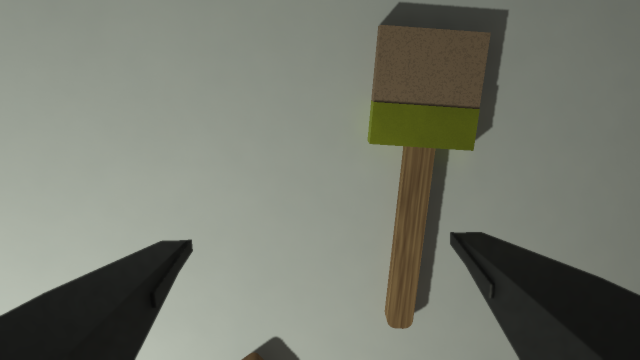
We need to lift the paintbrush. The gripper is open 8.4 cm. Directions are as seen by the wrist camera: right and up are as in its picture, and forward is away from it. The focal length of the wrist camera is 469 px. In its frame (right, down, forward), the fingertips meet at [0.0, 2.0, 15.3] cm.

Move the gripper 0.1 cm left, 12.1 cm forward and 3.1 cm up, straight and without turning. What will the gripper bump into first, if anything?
Nothing
